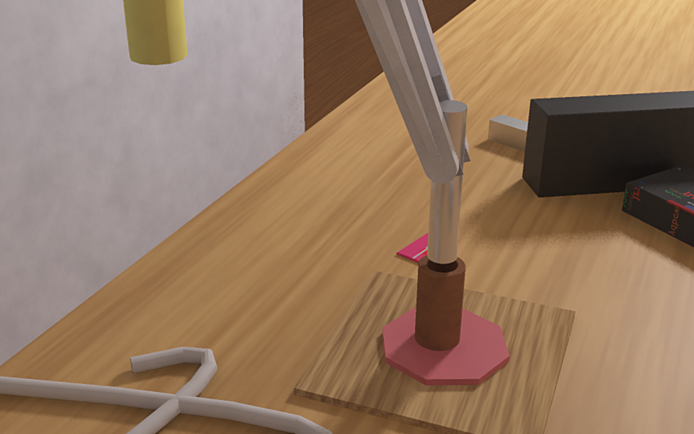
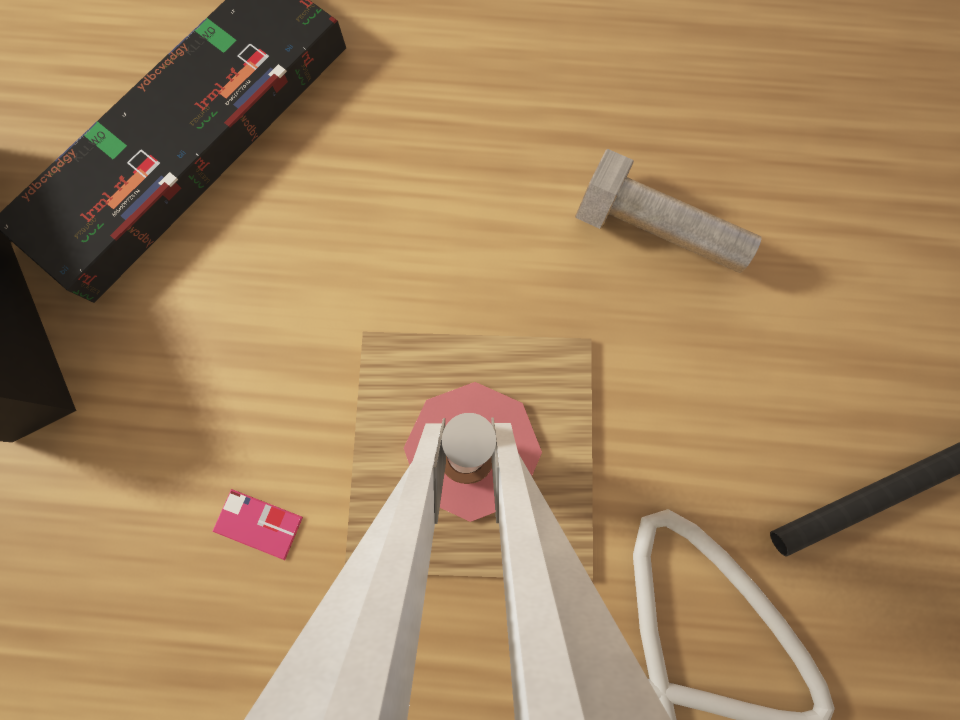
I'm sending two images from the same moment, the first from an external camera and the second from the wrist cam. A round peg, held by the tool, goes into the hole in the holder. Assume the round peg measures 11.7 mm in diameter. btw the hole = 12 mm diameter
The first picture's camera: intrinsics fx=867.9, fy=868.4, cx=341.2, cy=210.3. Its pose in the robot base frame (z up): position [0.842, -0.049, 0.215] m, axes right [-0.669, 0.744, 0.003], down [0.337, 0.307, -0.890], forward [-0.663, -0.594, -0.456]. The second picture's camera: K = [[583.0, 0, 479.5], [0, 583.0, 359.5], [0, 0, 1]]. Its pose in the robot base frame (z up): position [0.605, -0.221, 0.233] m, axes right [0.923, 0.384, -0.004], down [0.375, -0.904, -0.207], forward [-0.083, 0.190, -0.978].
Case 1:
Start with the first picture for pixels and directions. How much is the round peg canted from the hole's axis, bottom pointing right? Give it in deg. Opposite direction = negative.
0.3

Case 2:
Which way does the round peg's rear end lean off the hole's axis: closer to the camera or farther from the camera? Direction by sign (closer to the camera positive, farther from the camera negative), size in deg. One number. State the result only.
2.1

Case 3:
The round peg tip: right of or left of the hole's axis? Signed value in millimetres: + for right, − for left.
-0.1

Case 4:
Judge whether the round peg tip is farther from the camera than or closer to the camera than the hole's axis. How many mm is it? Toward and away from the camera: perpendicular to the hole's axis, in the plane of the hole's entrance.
0.0 mm
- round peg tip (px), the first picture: [442, 255]
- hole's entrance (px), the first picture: [441, 264]
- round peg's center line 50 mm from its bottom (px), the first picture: [449, 138]
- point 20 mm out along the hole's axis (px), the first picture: [444, 218]
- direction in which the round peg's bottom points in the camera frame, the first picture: [0.01, 0.87, 0.49]
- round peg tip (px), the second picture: [466, 454]
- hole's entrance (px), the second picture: [466, 454]
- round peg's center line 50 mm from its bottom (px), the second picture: [468, 443]
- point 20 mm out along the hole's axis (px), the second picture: [464, 451]
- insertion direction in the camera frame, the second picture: [0.00, 0.21, 0.98]
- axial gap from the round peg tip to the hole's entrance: 3.8 mm
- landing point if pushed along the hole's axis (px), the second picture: [466, 455]
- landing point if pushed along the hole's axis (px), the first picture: [441, 264]

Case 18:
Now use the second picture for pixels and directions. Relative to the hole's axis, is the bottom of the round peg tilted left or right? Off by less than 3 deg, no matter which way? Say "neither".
neither

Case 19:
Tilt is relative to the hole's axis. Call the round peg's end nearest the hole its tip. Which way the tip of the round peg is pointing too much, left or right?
It points too much to the left.
